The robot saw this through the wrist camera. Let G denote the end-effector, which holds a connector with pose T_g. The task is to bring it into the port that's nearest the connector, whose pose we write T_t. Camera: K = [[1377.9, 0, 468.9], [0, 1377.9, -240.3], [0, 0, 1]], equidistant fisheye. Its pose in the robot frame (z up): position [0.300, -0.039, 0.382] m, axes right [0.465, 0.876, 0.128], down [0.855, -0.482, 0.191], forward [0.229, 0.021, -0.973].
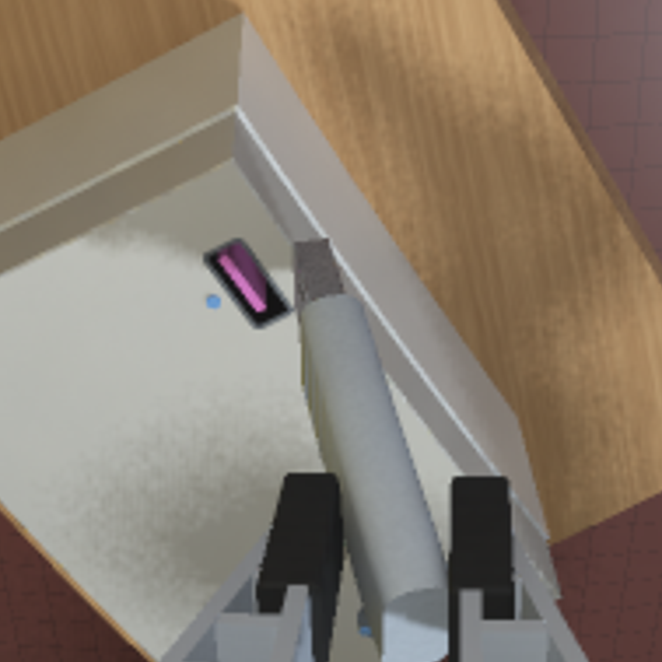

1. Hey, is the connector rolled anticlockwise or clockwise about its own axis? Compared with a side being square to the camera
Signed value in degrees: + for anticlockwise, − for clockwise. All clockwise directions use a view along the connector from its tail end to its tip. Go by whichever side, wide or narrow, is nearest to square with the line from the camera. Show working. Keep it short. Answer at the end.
Across its tip, its midline runs from (293, 275) to (328, 270)
Square to the camera, that would run from (293, 277) to (328, 268)
So it's rolled about 10° clockwise
Final answer: -10
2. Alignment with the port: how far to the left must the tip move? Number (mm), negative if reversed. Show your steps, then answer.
Tip at (311, 272), port at (248, 284)
Gap along the axis ≈ 6.5 mm
Pushed straight in, it lands at (309, 246)
Its miss has a component of 61.7 px to the right
Scale that way ≈ 7.79 px/mm
Offset = 61.7 / 7.79 = 7.9 mm
Final answer: 7.9
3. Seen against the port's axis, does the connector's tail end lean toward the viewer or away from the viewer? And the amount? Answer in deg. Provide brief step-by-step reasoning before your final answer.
Tip at (311, 272)
50 mm back along its center line: (412, 613)
If it were straight, that would be at (327, 549)
The difference has a component of 80.6 px away from the viewer
At about 6.99 px/mm, that's 80.6 / 6.99 = 11.5 mm
Its tail end leans asin(11.5 / 50) = 13° that way, so its tip points toward the viewer
Final answer: away, 13 degrees
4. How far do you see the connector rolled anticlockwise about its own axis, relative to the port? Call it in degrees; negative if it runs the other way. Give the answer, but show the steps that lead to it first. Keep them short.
Across its tip, its midline runs from (293, 275) to (328, 270)
Matched to the port, that would run from (295, 280) to (326, 264)
So it's rolled about 29° clockwise
Final answer: -29
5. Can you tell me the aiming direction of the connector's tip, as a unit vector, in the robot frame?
[-0.28, -0.03, -0.96]
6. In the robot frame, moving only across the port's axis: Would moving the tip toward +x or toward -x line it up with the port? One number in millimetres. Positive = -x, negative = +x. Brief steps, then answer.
Move to the right ≈ -7.9 mm, along [0.51, 0.86, 0.00]
Move away from the viewer ≈ 6.0 mm, along [0.86, -0.51, 0.00]
x: -7.9 × 0.51 + 6.0 × 0.86 = 1.1 mm
Final answer: -1.1
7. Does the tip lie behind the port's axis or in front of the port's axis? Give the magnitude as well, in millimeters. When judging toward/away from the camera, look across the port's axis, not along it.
in front, 6.0 mm
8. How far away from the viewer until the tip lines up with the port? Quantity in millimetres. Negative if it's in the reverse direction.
6.0
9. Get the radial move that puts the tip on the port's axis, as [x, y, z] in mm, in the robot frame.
[1.1, -9.9, 0.0]
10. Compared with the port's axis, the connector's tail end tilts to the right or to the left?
right
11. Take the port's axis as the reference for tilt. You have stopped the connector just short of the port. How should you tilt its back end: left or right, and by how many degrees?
Left, 10°
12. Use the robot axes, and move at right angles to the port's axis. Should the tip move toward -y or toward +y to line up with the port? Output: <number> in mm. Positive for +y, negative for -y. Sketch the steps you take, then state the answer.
Move to the right ≈ -7.9 mm, along [0.51, 0.86, 0.00]
Move away from the viewer ≈ 6.0 mm, along [0.86, -0.51, 0.00]
y: -7.9 × 0.86 + 6.0 × -0.51 = -9.9 mm
Final answer: -9.9
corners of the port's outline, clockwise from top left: (206, 257), (239, 241), (289, 310), (257, 326)
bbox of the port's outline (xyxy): [206, 241, 289, 326]
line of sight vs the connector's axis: 47 degrees
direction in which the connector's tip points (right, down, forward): [-0.28, -0.41, 0.87]
